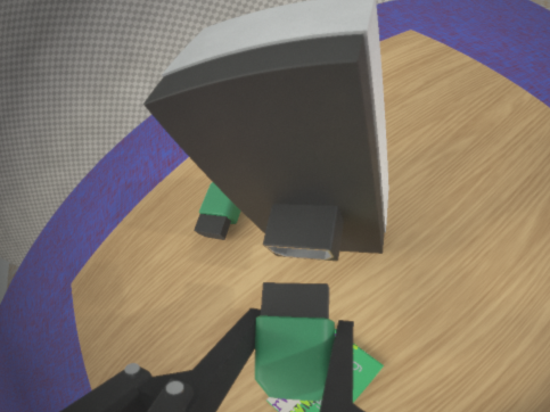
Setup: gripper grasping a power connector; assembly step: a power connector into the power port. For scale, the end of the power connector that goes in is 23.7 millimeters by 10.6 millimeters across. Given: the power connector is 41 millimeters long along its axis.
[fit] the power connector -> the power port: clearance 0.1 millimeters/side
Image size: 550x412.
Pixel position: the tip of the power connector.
(297, 286)
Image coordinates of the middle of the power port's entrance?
(300, 253)
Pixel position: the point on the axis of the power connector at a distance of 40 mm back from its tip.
(295, 394)
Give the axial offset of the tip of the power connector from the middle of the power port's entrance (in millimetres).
13.0 mm
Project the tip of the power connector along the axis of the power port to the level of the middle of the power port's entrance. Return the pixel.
(303, 253)
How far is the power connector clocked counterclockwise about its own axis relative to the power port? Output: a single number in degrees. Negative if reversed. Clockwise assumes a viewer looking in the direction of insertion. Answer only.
-7
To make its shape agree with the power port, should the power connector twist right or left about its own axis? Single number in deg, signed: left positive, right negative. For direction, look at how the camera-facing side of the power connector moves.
+7
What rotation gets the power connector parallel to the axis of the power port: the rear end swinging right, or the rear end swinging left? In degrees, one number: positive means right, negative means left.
-6
